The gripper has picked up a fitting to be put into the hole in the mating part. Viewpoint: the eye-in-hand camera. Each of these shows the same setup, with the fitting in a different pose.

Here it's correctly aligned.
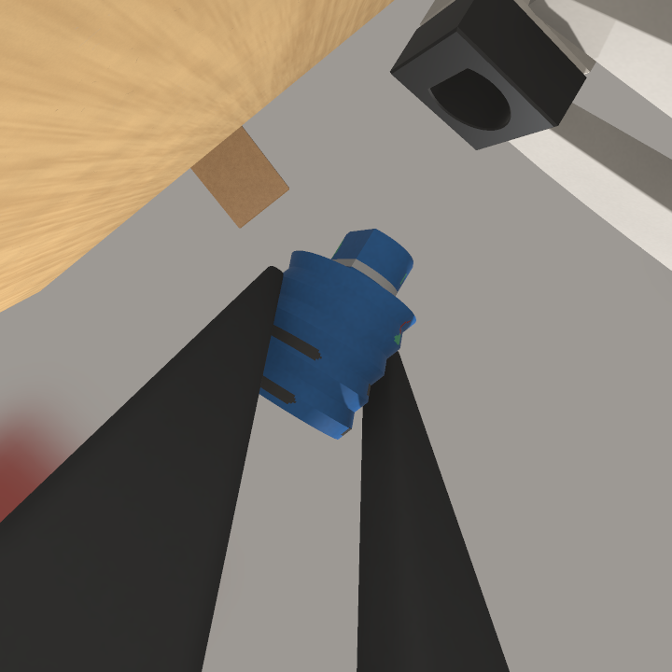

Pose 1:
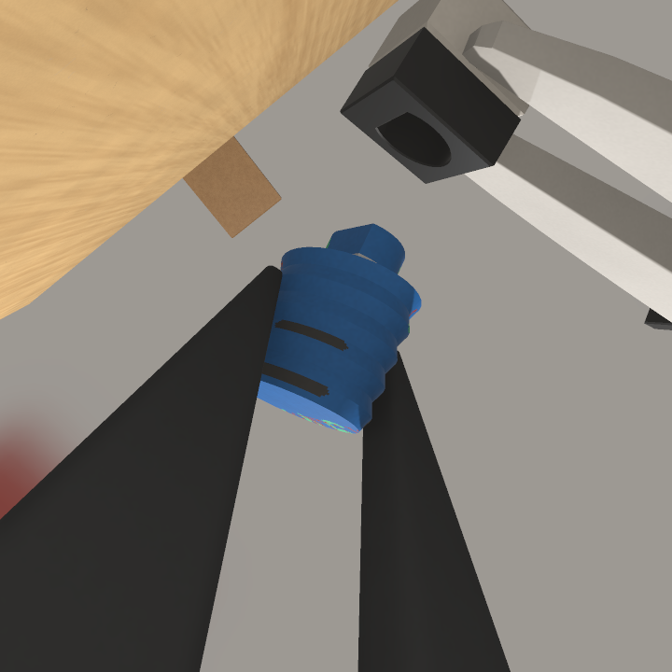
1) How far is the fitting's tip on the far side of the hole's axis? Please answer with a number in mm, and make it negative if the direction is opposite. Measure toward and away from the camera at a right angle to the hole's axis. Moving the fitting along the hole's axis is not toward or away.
-3.7

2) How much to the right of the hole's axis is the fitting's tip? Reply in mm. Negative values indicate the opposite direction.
2.9

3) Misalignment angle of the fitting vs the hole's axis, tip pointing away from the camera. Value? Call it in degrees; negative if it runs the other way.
9
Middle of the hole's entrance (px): x=411, y=138

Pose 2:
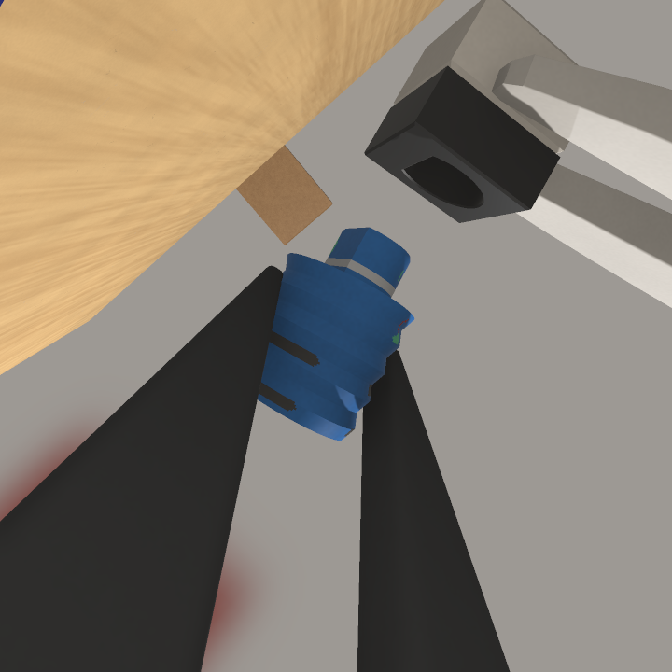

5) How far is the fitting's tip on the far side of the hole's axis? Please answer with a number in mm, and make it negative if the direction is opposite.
-0.4

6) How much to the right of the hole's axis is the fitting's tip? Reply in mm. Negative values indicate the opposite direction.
-4.4

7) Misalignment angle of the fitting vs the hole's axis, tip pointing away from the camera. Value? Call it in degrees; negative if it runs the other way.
-2
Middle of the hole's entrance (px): x=440, y=181

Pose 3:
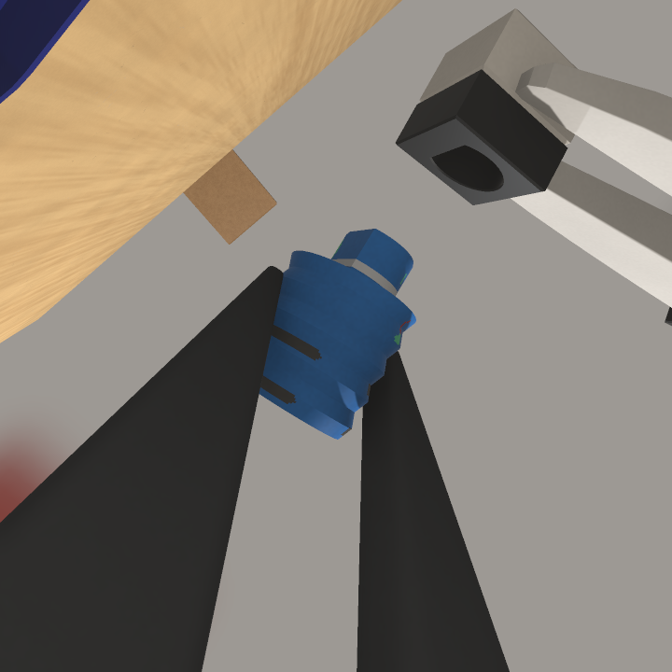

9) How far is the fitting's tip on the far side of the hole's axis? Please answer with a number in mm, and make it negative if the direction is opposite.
-15.2

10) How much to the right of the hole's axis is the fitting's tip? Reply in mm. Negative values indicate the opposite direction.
-6.9

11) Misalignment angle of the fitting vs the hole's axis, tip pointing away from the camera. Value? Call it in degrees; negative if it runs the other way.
-1
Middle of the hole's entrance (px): x=465, y=167

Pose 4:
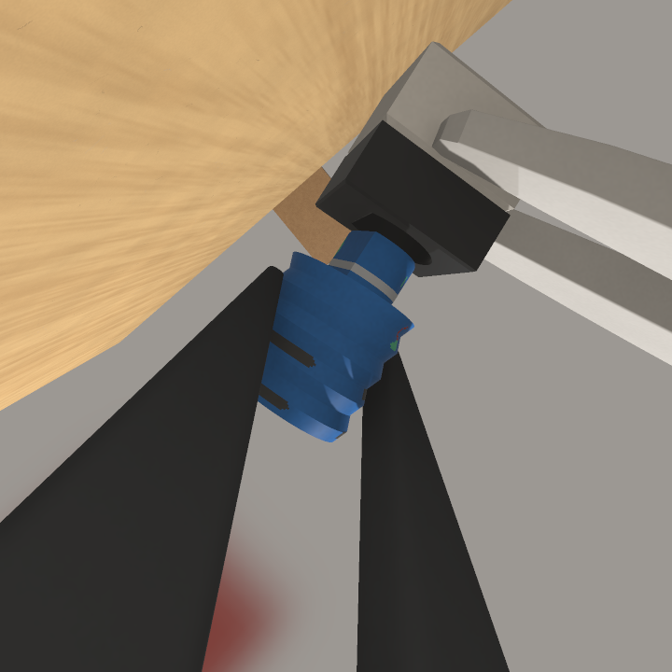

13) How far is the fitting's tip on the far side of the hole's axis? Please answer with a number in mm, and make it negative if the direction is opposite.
4.3

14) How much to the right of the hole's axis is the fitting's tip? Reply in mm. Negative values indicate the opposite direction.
-0.2

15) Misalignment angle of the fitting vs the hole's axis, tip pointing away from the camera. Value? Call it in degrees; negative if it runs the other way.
-3
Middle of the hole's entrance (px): x=387, y=236

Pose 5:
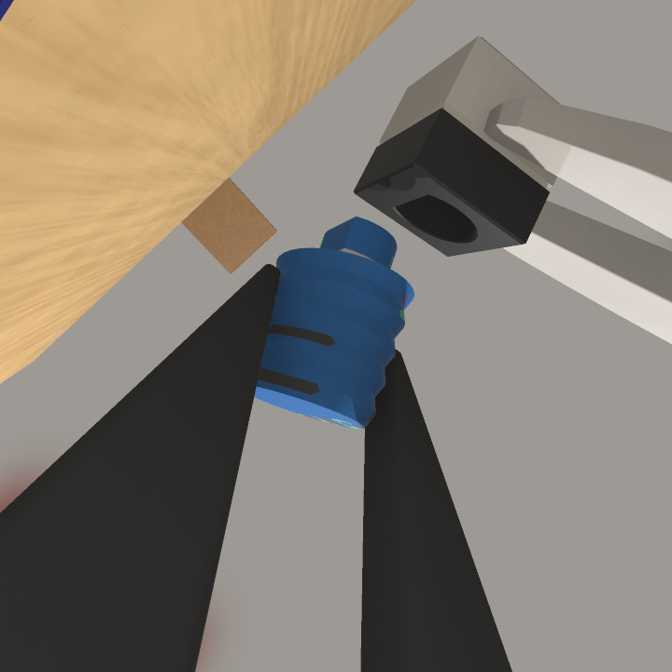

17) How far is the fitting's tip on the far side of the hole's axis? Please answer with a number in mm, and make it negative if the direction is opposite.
0.9

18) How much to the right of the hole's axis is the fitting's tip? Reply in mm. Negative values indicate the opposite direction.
-9.8

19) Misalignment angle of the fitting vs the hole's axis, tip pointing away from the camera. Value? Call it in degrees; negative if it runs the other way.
4
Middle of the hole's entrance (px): x=432, y=217

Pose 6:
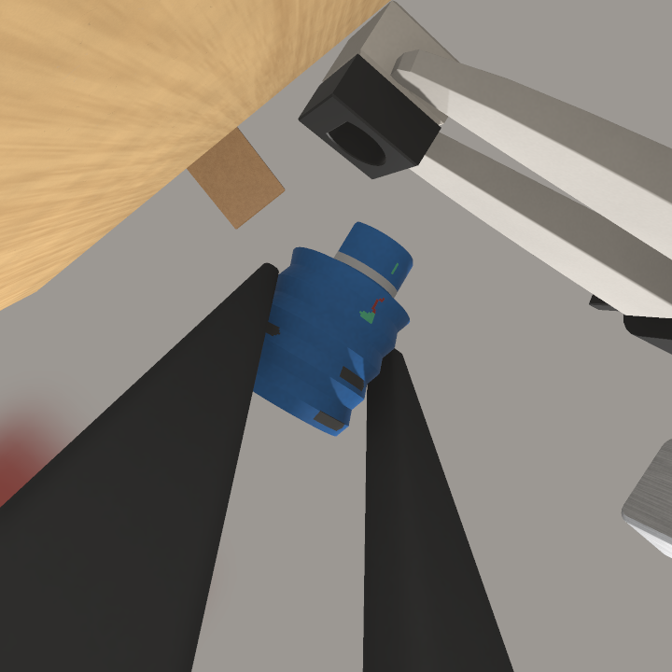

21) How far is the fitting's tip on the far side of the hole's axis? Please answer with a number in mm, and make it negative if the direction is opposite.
-30.9

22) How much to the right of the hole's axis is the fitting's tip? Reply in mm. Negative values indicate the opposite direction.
13.8

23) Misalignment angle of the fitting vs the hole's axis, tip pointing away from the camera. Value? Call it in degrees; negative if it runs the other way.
0
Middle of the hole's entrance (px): x=354, y=142

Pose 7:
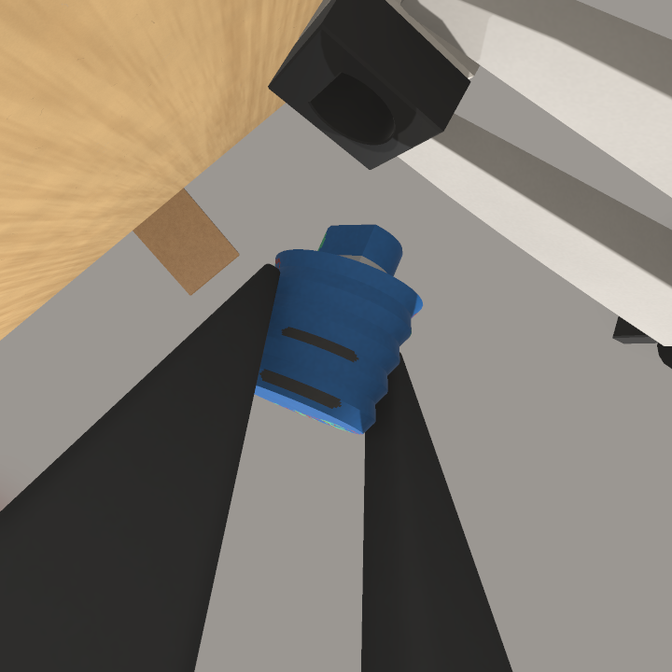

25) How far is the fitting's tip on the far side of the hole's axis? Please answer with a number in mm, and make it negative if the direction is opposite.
8.8

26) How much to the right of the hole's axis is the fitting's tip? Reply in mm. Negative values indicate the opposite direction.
12.6

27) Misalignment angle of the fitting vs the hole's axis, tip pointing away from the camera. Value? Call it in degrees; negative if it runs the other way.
0
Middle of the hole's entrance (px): x=348, y=109
